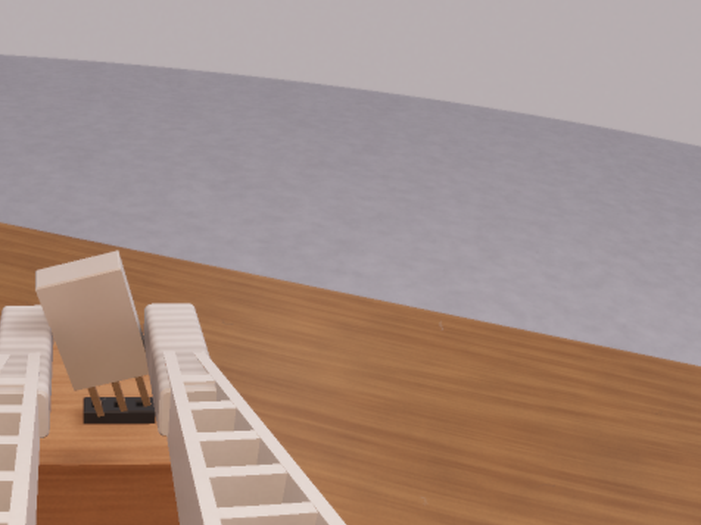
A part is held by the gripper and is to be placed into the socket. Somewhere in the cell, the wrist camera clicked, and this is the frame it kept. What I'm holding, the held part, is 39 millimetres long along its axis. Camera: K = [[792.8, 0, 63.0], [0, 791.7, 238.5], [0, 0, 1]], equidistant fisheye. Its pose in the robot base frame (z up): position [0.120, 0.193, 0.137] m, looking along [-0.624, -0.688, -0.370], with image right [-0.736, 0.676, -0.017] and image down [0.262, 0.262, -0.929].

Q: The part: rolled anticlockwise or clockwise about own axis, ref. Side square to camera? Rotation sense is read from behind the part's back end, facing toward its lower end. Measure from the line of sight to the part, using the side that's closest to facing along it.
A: clockwise

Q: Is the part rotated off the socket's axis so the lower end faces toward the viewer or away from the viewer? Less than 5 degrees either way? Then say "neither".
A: away

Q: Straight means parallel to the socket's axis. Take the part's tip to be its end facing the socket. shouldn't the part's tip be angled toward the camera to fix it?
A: yes

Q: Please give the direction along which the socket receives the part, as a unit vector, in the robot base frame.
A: [0.00, 0.00, -1.00]

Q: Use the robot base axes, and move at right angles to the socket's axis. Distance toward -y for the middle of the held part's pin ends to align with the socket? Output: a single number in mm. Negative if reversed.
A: 9

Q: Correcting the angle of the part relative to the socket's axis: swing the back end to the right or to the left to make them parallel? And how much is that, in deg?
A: 14 degrees right

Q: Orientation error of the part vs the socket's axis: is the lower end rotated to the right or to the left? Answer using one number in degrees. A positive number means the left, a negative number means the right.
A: -14

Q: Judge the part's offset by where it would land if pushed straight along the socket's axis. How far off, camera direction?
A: 11 mm too close to the camera.

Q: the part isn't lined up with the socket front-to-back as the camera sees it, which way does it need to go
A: back, away from the camera

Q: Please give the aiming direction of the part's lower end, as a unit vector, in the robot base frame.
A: [-0.32, 0.03, -0.95]

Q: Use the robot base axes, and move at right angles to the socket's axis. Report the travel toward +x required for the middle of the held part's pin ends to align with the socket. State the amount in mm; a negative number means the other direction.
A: -8

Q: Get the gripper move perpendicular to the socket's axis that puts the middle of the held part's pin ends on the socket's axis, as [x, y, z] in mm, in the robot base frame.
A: [-7.6, -8.7, 0.0]
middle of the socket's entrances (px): (118, 403)
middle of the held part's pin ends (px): (124, 408)
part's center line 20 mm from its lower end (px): (101, 341)
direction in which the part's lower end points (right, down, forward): [0.27, 0.80, 0.53]
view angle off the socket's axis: 56 degrees
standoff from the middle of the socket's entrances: 6 mm
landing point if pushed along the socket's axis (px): (123, 432)
